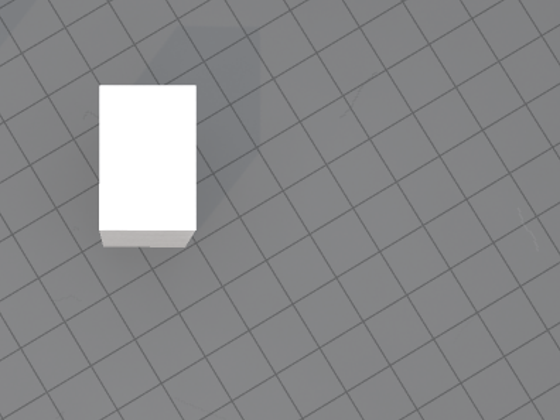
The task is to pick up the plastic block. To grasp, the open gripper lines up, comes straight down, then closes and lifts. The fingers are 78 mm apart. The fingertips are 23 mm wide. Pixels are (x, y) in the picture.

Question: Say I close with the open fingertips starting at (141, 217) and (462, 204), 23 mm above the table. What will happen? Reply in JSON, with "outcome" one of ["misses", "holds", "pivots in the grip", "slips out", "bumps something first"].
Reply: {"outcome": "bumps something first"}
